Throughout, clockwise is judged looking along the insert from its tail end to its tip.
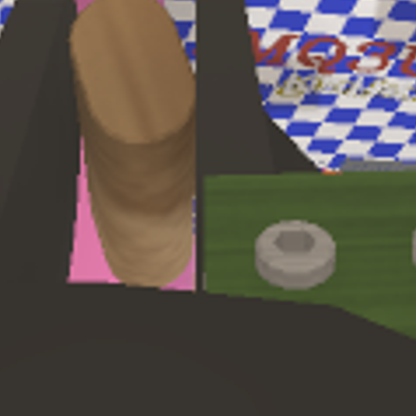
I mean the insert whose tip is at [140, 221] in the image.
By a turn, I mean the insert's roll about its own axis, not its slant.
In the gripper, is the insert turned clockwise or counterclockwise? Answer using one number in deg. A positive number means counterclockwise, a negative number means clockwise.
20
